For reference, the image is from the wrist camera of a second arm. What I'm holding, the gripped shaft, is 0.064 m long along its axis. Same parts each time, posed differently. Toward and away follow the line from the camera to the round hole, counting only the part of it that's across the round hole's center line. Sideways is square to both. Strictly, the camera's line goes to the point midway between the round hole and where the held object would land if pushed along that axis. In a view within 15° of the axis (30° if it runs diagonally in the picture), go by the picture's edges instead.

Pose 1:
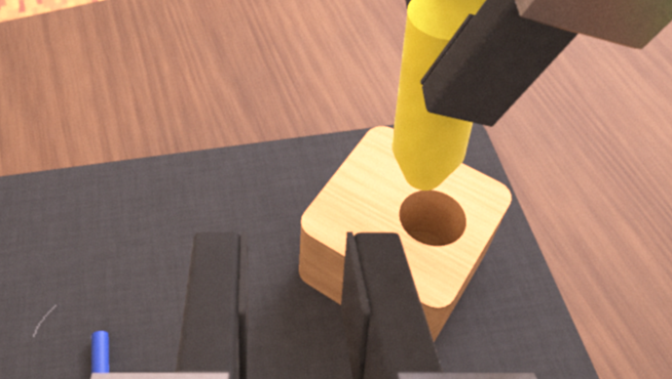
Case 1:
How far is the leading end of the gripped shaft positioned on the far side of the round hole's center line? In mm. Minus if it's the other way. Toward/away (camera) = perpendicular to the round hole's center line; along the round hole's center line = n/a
-3.0
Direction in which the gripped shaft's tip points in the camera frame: [0.07, 0.67, 0.74]

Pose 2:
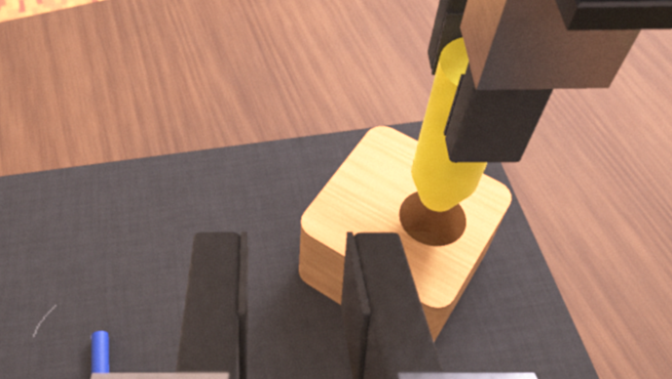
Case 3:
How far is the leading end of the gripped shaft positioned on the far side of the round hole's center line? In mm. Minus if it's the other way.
3.9
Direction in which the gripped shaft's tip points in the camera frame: [0.03, 0.61, 0.79]

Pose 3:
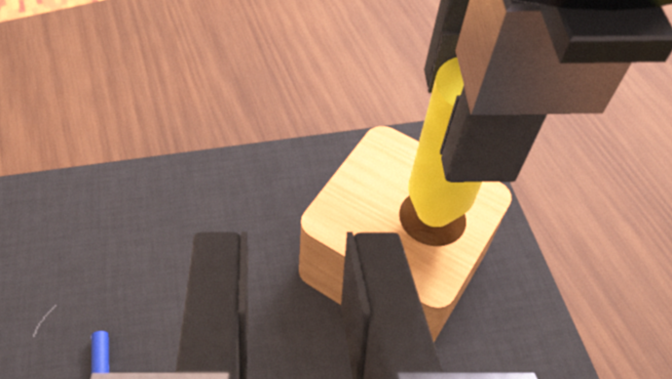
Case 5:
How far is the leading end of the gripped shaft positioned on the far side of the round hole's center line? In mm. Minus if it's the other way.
0.0
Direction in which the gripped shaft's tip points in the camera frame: [0.03, 0.61, 0.79]
